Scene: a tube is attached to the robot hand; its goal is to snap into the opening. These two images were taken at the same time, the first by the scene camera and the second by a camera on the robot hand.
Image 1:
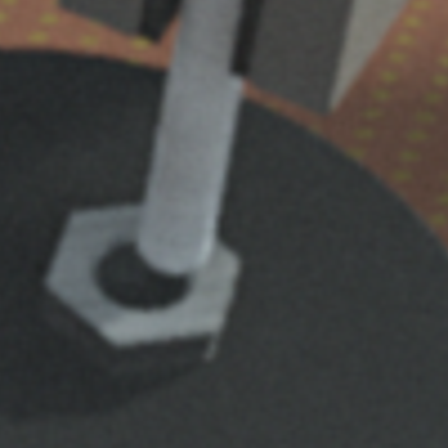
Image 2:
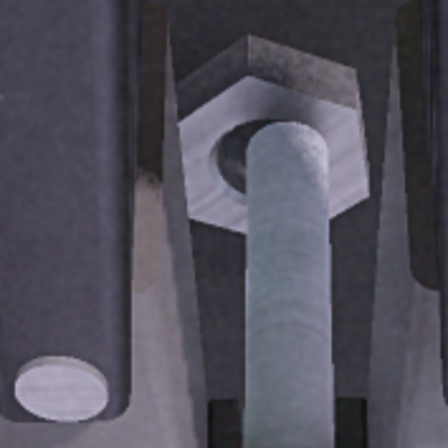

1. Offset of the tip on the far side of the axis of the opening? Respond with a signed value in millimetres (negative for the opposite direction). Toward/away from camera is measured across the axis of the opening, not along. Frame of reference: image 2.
-3
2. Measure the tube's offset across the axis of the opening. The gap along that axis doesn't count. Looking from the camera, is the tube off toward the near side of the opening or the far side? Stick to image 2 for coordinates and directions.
Near side
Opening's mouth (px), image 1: [143, 272]
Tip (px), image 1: [174, 245]
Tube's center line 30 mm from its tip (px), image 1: [210, 50]
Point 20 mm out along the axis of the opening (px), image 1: [167, 143]
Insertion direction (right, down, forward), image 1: [-0.19, 0.72, 0.67]
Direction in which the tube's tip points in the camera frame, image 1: [-0.18, 0.72, 0.67]
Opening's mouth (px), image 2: [268, 166]
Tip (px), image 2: [287, 154]
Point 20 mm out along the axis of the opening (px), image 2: [268, 336]
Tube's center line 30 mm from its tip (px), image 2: [289, 425]
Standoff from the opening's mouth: 2 mm
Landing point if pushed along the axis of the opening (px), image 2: [287, 138]
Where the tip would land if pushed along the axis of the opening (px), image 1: [171, 257]
